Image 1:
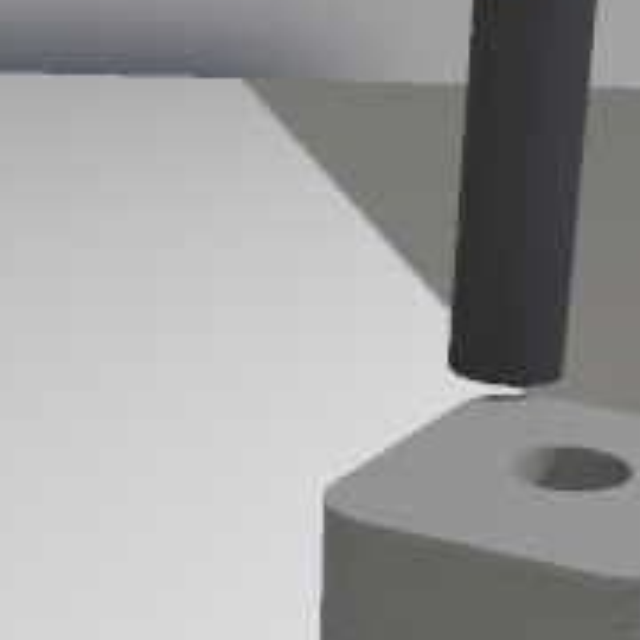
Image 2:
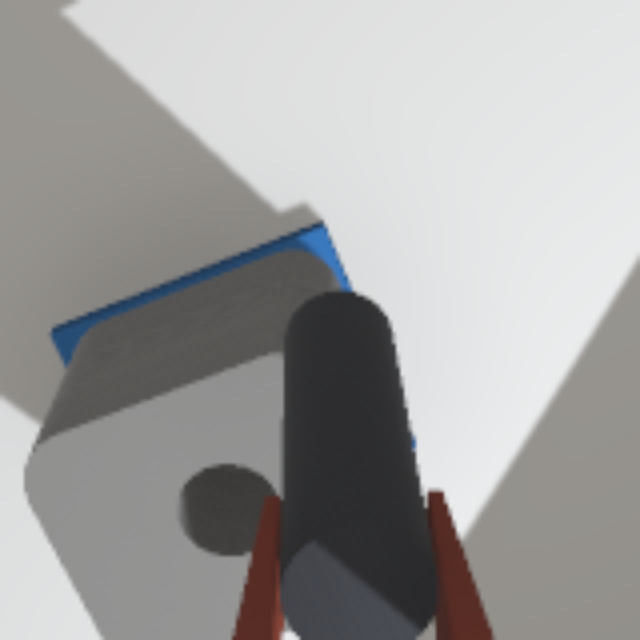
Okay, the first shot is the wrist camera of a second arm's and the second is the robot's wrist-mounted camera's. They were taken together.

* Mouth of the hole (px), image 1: [567, 467]
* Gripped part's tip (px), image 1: [505, 368]
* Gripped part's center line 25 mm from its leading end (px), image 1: [517, 221]
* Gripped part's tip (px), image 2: [338, 342]
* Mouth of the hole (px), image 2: [228, 511]
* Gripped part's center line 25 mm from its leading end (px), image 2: [343, 398]
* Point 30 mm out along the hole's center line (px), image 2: [219, 591]
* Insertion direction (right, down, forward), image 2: [0.01, -0.32, 0.95]
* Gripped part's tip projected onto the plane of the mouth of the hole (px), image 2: [338, 337]
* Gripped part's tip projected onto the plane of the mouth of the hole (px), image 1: [504, 383]
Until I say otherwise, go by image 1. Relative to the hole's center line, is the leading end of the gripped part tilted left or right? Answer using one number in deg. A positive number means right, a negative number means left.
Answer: -1
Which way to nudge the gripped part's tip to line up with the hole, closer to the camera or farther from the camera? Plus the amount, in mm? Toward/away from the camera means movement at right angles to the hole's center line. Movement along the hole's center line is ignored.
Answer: 38.8 mm closer
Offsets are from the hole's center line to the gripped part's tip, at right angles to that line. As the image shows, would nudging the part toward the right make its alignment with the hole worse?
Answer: No
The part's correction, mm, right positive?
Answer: 10.8 mm
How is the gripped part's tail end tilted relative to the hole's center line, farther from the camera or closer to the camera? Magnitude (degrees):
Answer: 0 degrees
